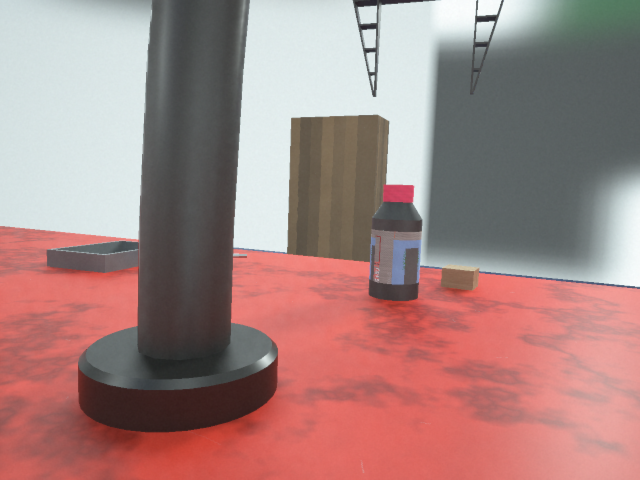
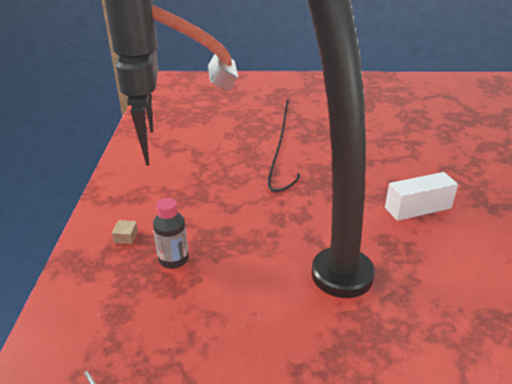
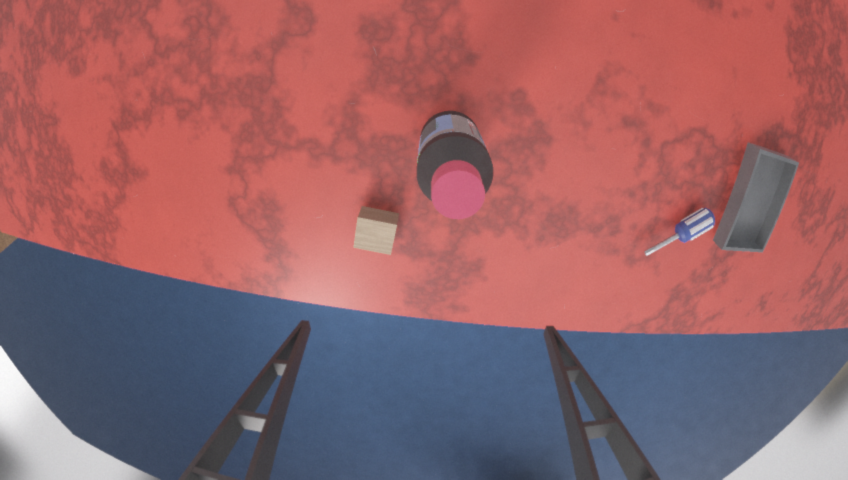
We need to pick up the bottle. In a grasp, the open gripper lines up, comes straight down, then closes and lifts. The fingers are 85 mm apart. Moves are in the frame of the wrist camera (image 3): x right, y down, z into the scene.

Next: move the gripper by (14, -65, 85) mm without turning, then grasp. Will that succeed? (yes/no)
yes

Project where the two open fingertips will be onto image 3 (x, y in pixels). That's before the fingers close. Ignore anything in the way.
(377, 181) and (522, 185)

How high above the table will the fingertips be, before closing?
80 mm

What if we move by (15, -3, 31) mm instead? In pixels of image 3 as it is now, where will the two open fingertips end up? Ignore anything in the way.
(363, 302) and (554, 305)

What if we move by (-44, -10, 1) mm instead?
(209, 292) and (424, 304)
